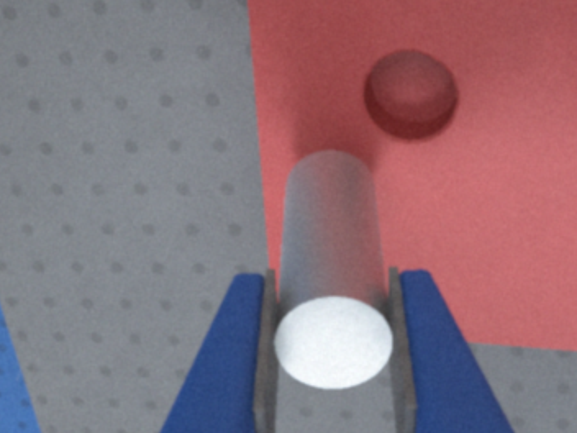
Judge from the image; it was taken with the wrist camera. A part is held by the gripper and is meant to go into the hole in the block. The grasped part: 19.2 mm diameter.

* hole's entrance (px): x=409, y=97
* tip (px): x=330, y=189
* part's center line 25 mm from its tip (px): x=331, y=256
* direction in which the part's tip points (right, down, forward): [-0.02, -0.50, 0.87]
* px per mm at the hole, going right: 4.7
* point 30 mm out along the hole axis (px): x=390, y=154
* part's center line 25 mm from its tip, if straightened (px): x=304, y=248
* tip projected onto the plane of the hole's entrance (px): x=339, y=169

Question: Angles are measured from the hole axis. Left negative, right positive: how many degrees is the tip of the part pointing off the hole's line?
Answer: -12.2°

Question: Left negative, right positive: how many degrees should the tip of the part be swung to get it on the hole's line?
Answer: 12.2°

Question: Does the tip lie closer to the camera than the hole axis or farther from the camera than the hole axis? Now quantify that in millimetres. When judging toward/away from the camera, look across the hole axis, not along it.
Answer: 22.1 mm farther

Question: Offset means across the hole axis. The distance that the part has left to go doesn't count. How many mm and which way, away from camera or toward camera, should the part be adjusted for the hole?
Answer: 22.1 mm toward the camera.

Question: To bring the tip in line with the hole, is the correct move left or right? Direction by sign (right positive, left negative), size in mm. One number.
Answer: 8.6

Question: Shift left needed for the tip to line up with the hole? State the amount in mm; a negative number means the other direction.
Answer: -8.6
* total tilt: 12.3 degrees
